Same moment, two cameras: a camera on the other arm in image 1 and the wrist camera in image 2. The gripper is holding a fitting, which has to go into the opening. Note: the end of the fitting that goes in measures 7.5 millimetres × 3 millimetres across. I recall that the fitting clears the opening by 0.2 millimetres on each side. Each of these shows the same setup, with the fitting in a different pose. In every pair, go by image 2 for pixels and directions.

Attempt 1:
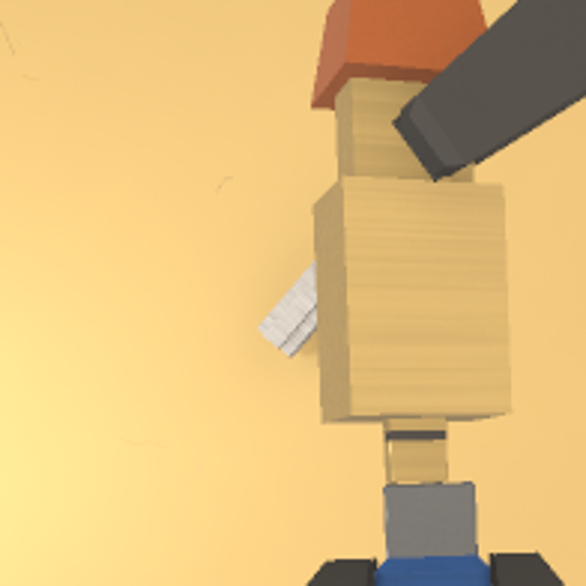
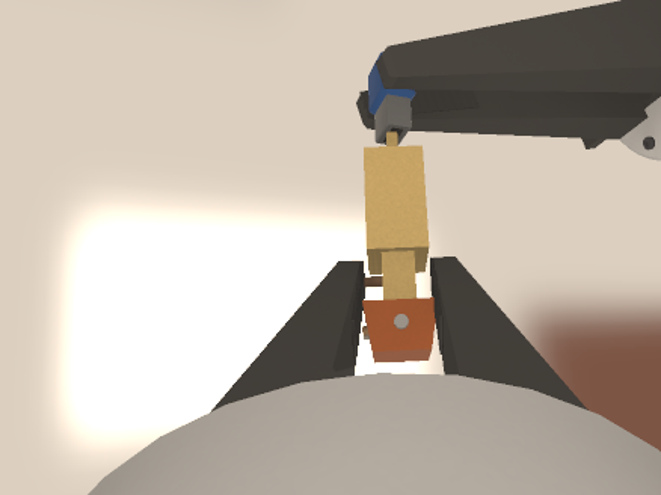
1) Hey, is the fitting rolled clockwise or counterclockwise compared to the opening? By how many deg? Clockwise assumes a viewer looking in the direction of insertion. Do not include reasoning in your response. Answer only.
Counterclockwise, 19°

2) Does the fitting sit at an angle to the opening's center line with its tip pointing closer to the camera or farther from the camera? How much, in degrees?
0°

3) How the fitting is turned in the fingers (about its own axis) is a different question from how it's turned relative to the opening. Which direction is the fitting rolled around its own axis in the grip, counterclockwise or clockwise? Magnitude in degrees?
Clockwise, 2°

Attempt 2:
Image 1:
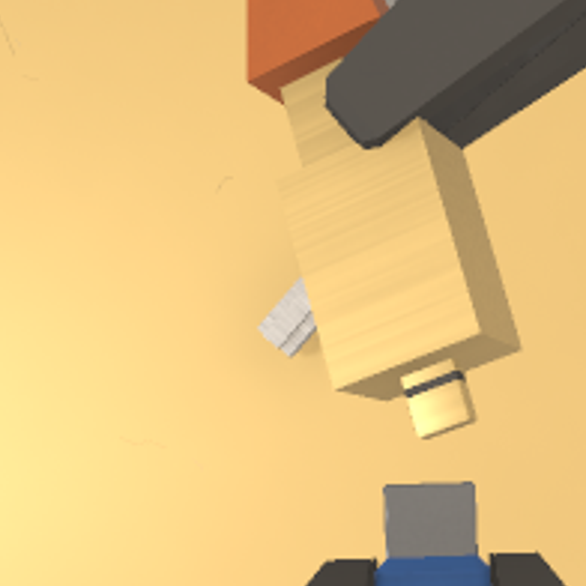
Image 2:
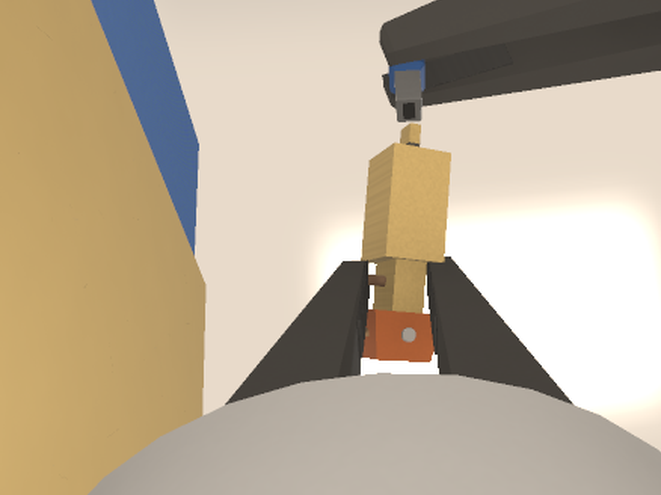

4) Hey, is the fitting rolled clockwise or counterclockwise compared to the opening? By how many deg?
Clockwise, 22°

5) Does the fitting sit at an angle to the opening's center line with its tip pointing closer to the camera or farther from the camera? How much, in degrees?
Closer, 14°

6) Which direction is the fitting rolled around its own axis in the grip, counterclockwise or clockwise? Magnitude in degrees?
Clockwise, 21°

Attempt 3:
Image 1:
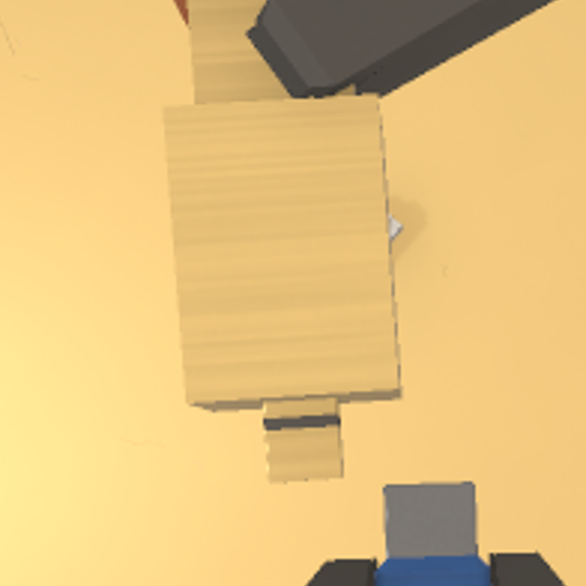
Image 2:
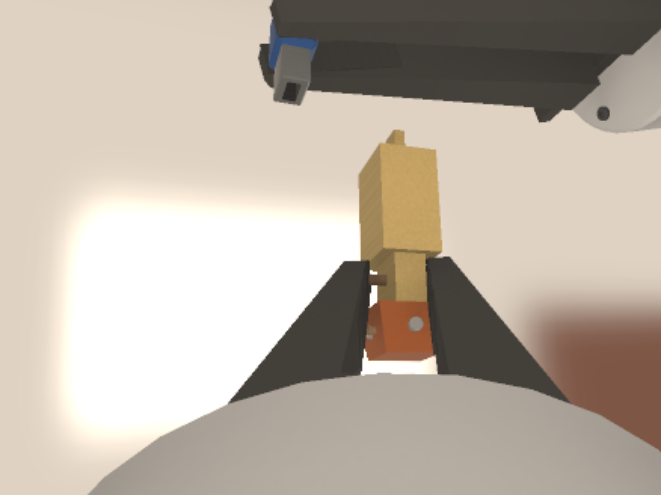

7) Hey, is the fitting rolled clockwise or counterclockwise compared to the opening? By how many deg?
Counterclockwise, 1°

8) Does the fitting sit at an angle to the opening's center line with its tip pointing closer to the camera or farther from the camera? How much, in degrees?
Closer, 2°

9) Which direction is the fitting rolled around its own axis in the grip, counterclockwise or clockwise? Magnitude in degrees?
Clockwise, 20°

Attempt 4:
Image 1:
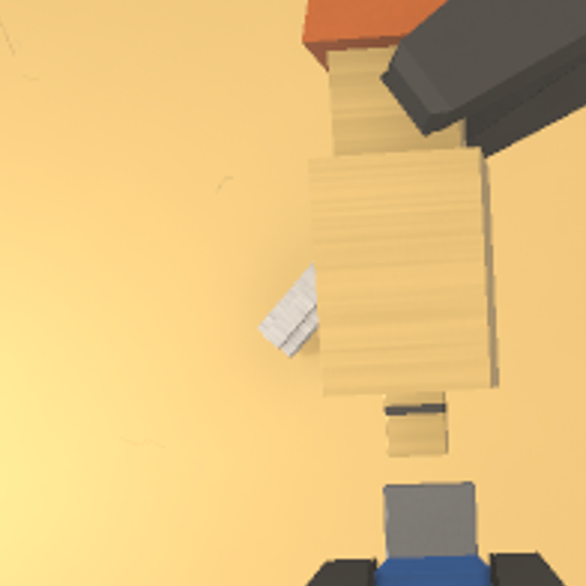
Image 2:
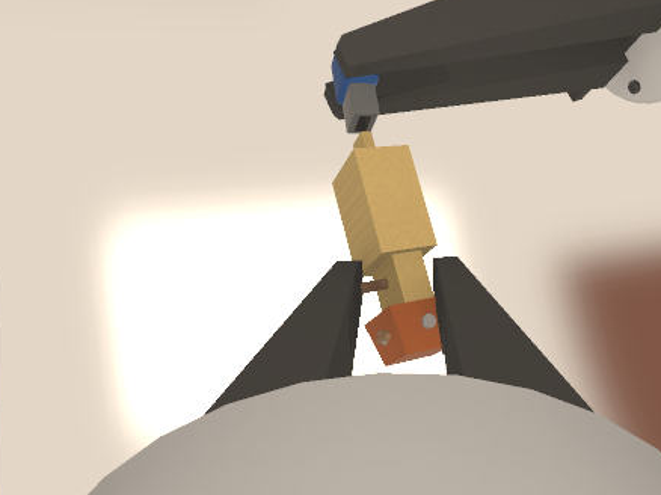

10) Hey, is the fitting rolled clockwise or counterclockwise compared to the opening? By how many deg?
Clockwise, 6°

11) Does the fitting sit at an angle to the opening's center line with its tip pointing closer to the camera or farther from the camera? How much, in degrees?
Closer, 3°

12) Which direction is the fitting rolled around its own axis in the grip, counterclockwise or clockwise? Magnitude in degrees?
Clockwise, 23°

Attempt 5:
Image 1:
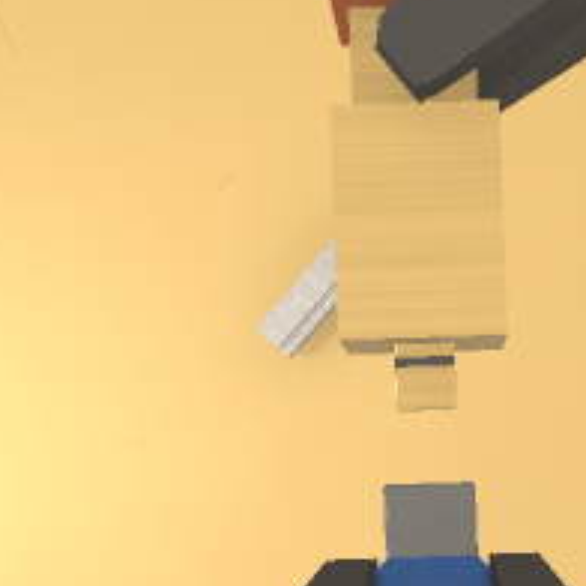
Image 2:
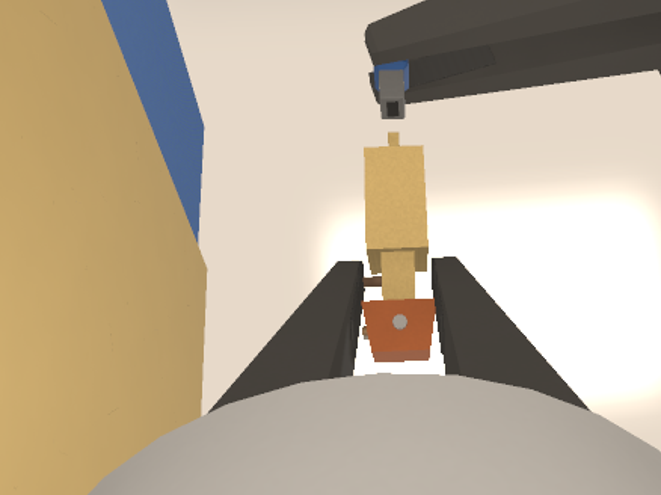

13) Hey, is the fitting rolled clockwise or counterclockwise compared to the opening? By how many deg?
0°

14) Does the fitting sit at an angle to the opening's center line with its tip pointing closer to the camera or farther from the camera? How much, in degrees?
0°

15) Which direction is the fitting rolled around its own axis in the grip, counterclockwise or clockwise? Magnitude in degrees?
0°
